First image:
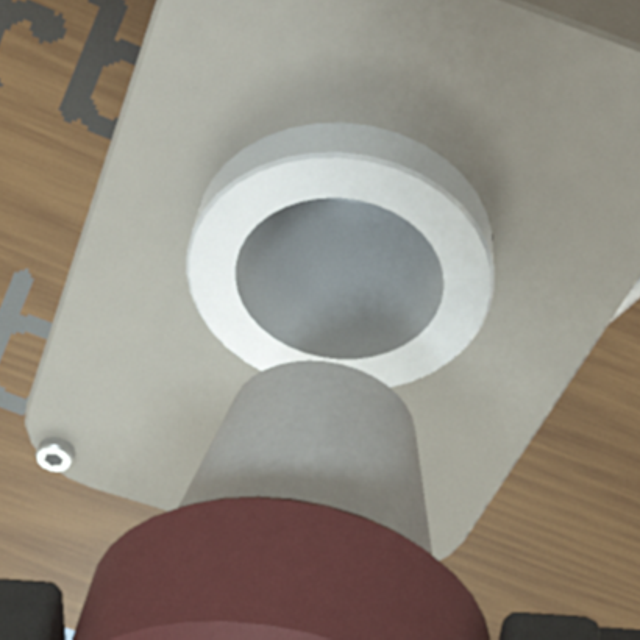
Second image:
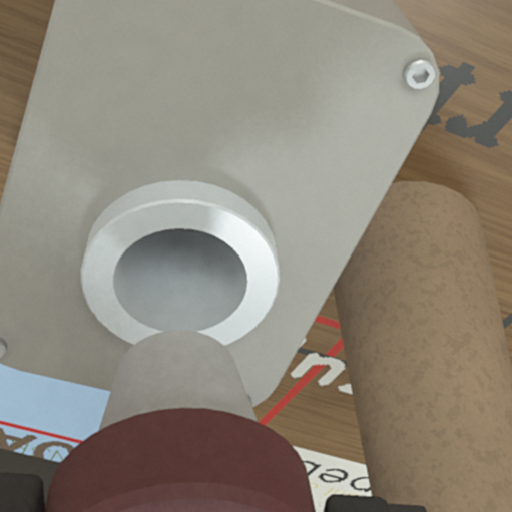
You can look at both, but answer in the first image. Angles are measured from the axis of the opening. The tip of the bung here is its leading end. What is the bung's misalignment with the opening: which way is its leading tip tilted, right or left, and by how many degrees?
Right, 3 degrees

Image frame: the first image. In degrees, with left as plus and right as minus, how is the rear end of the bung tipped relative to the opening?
+3°

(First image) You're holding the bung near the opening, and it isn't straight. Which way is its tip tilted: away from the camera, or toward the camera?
toward

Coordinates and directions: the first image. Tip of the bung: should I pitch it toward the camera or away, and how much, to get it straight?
Away, 2°
